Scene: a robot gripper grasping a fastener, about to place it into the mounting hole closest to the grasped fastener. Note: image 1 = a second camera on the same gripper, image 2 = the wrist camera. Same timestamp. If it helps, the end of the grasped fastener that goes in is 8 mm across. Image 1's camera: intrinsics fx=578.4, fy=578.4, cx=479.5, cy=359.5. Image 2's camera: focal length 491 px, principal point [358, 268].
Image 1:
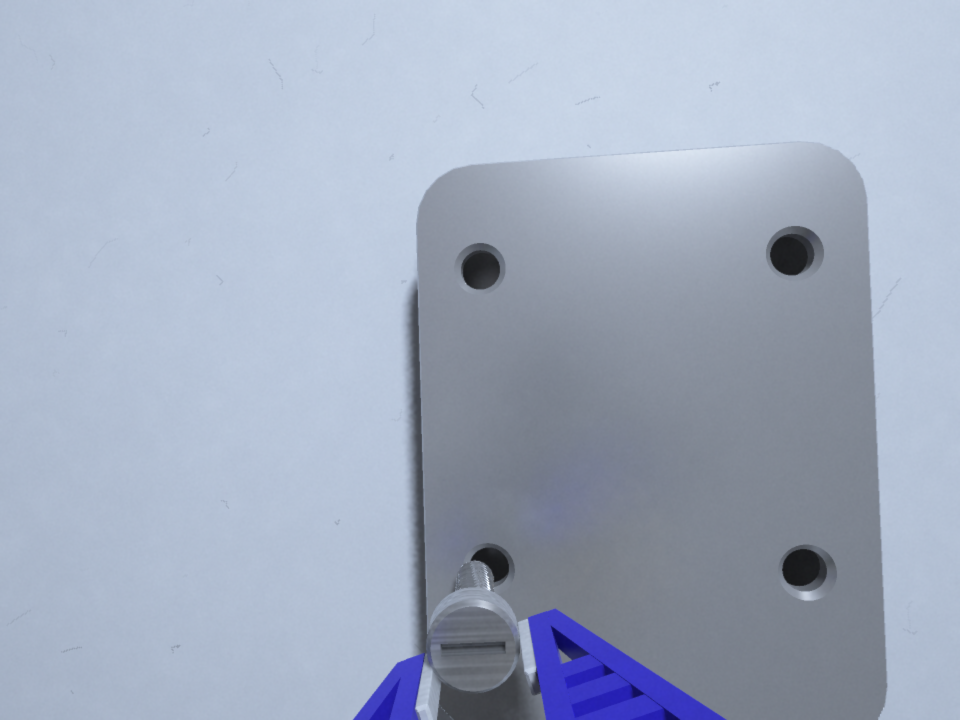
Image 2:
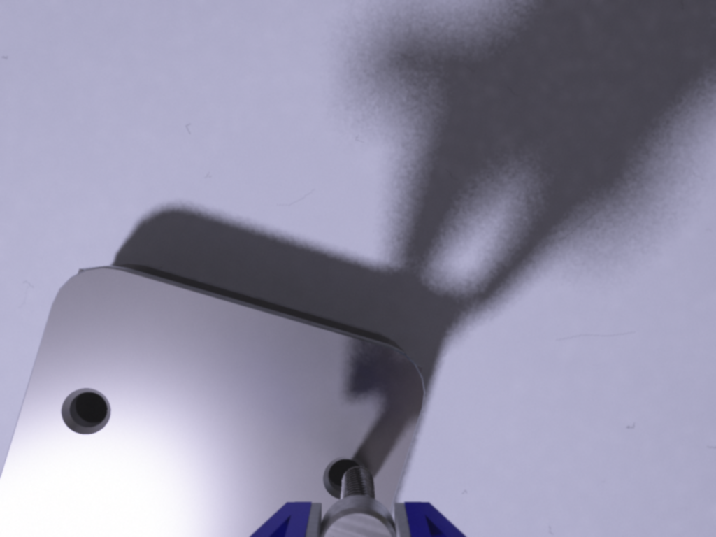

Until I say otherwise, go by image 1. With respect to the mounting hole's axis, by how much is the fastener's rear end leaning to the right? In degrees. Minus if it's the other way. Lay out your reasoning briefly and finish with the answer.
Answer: Tip at [474, 578]
20 mm back along its center line: [473, 621]
If it were straight, that would be at [461, 619]
The difference has a component of 12.8 px to the right
At about 5.7 px/mm, that's 12.8 / 5.7 = 2.2 mm
Its rear end leans asin(2.2 / 20) = 6° that way, so its tip points to the left
Final answer: 6
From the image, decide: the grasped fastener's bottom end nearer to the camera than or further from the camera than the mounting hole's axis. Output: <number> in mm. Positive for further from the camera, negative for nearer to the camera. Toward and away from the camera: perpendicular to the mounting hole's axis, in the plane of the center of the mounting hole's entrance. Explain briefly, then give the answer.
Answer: Image 1: tip at [474, 578], mounting hole at [488, 569]
Image 2: tip at [357, 480], mounting hole at [345, 477]
Let g be the gap along the axis, d the offset away from image 1's camera, and s the offset to the right in image 1
s ≈ -2.2 mm
In image 1 it looks 2.6 mm out along the axis: 0.34 g + 0.94 d + 0.02 s = 2.6
In image 2 it looks 1.3 mm out along the axis: 0.44 g - 0.63 d - 0.64 s = 1.3
Solving: g = 2.5 mm, d = 1.9 mm
Final answer: 1.9
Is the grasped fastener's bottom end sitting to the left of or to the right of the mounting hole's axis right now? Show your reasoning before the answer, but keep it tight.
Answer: Tip at [474, 578], mounting hole at [488, 569]
Gap along the axis ≈ 2.3 mm
Pushed straight in, it lands at [476, 574]
Its miss has a component of 10.5 px to the left
Scale that way ≈ 4.68 px/mm
Offset = 10.5 / 4.68 = 2.2 mm
Final answer: left
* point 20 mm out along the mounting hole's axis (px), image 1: [477, 607]
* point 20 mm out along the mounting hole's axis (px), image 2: [352, 522]
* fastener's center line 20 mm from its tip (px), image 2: [357, 522]
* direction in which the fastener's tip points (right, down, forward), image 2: [0.00, 0.00, 1.00]
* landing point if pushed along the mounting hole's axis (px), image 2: [357, 476]
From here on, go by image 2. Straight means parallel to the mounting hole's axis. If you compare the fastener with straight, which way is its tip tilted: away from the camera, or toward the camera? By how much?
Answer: Away from the camera, 4 degrees
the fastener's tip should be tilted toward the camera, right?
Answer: yes
